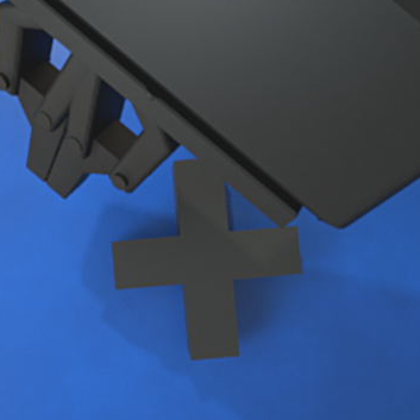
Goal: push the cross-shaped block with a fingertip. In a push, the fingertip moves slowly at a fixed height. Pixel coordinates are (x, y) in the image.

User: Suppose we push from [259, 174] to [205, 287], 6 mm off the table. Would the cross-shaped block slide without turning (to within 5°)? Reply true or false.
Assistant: false
